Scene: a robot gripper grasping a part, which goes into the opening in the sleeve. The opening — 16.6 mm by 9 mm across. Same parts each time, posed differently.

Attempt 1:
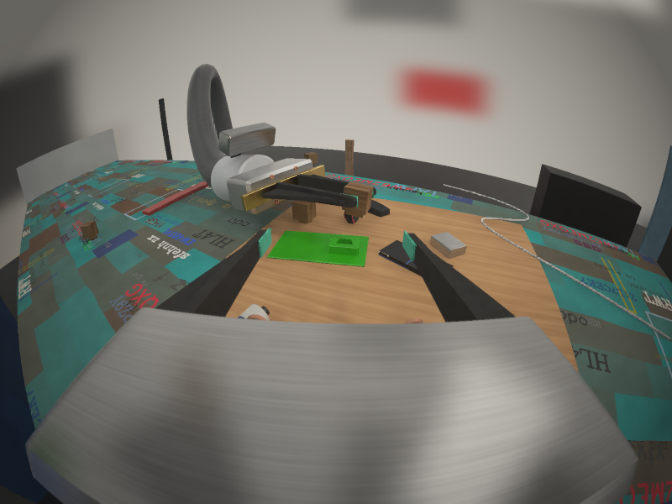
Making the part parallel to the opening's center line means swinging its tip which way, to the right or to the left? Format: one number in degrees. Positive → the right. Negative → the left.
5
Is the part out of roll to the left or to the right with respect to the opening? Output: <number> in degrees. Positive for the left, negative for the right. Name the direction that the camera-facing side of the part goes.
12
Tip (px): (355, 214)

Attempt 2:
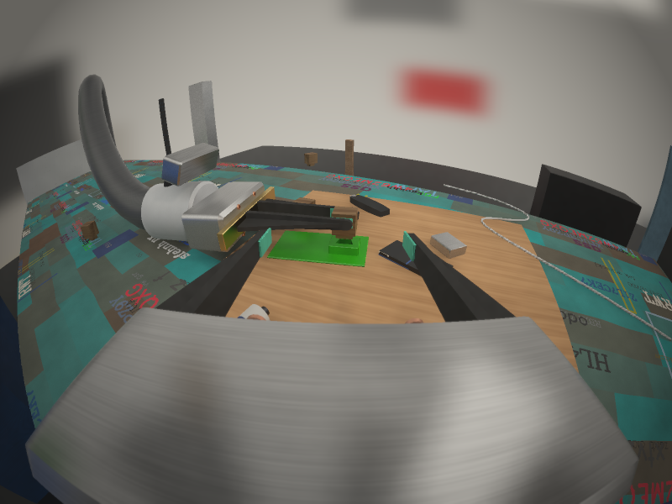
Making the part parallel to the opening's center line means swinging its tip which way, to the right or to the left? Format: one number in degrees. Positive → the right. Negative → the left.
0
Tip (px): (344, 236)

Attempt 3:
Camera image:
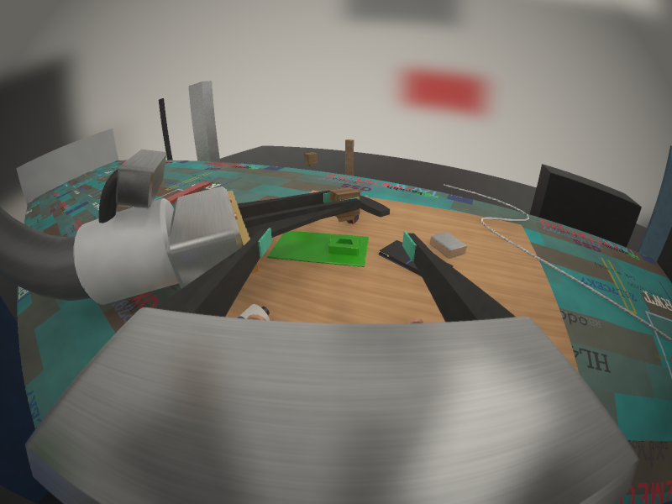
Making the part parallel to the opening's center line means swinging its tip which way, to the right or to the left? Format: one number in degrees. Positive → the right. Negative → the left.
0
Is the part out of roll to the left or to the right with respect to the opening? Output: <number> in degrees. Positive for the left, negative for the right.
-36
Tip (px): (344, 219)

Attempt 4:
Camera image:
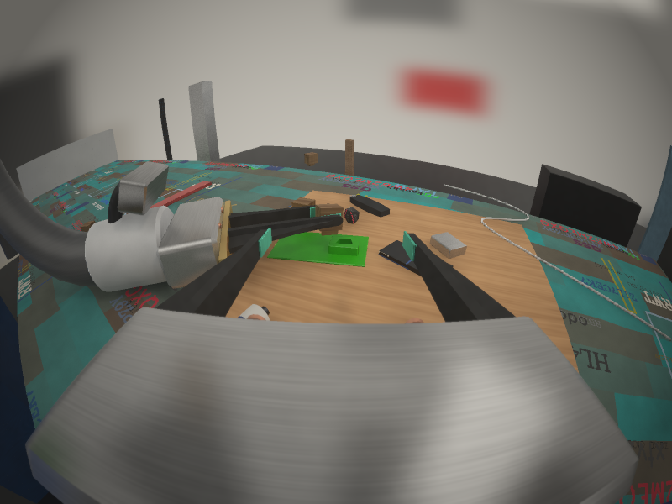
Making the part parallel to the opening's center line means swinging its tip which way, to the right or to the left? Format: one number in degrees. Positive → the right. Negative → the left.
3
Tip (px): (328, 233)

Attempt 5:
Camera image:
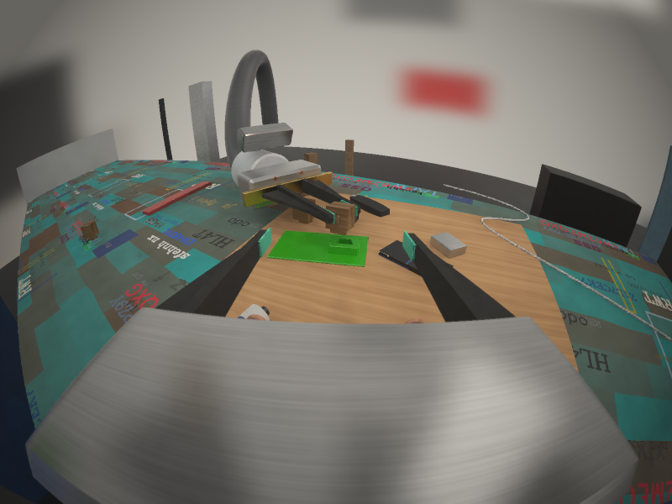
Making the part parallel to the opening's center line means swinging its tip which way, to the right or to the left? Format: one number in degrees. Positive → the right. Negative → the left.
2
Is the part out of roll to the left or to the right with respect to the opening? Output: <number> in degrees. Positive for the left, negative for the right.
17
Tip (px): (339, 232)

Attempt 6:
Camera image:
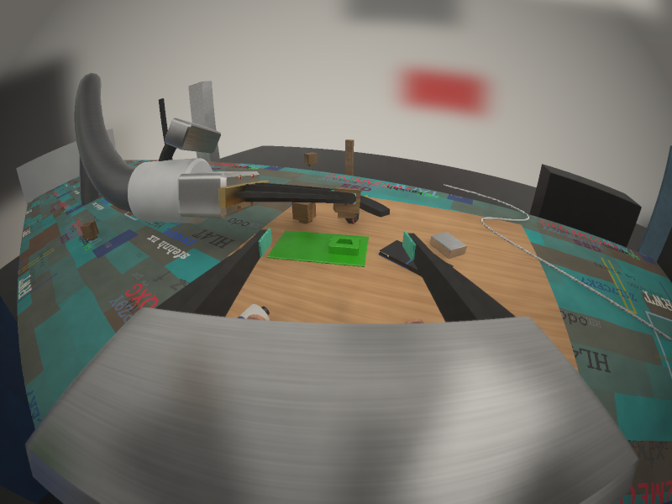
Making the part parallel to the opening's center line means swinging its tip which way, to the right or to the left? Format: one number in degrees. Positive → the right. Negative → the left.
4
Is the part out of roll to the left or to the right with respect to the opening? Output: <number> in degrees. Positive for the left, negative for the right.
-18
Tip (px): (345, 217)

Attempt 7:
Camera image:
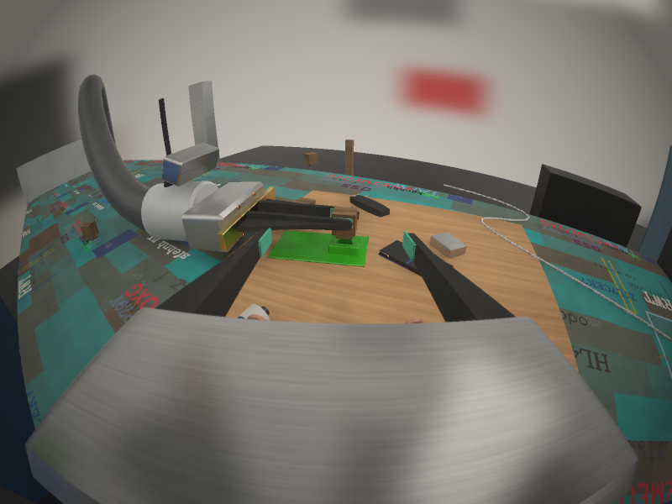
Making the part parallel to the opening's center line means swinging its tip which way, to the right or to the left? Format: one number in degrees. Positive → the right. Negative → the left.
0
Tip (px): (344, 236)

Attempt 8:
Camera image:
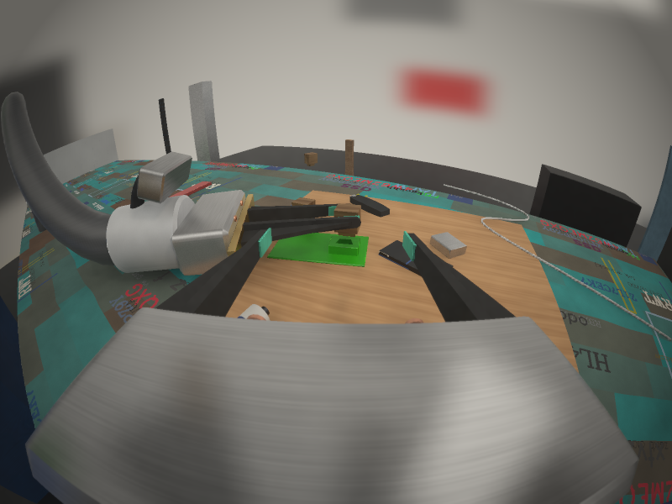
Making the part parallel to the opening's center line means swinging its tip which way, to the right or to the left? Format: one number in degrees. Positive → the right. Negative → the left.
0
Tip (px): (347, 234)
